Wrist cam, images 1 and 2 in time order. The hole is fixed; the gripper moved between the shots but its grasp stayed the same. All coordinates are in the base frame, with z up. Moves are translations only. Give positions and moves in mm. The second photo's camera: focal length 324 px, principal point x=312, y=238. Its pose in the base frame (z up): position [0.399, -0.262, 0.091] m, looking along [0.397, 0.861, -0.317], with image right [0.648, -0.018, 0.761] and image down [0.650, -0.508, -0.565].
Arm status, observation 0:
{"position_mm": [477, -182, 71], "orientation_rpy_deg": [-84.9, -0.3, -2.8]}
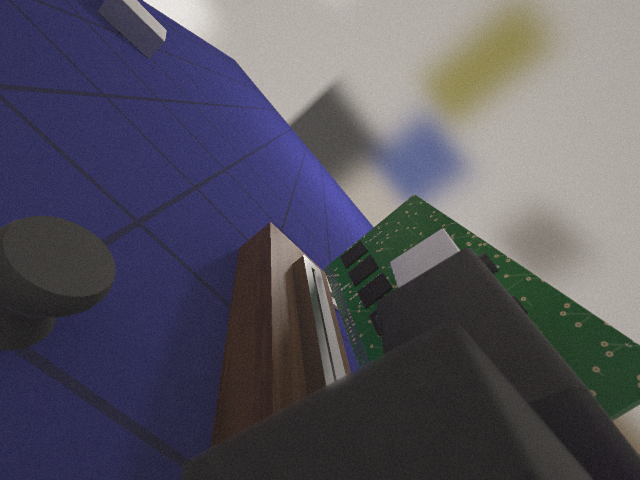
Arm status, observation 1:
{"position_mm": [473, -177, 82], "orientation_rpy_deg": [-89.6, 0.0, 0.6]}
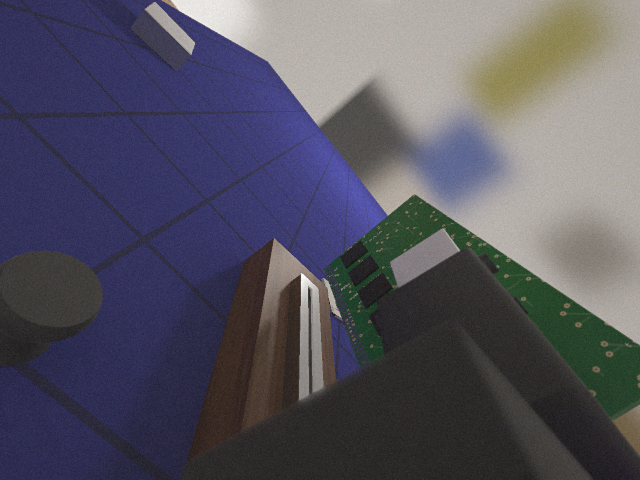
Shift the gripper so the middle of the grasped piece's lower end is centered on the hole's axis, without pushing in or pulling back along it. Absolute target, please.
[473, -183, 82]
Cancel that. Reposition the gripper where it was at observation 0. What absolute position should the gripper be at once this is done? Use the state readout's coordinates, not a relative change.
[477, -182, 71]
